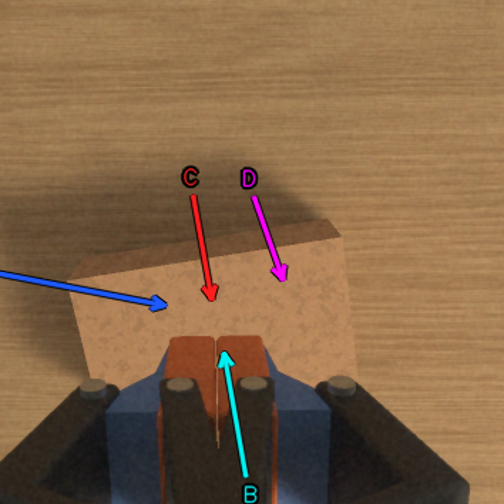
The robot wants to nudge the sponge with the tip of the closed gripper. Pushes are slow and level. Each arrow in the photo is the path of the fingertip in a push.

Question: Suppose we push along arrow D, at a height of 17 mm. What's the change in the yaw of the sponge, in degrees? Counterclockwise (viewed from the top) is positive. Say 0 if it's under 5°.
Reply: -22

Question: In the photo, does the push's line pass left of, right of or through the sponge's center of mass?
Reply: Right of it

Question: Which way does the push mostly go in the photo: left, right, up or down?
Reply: down
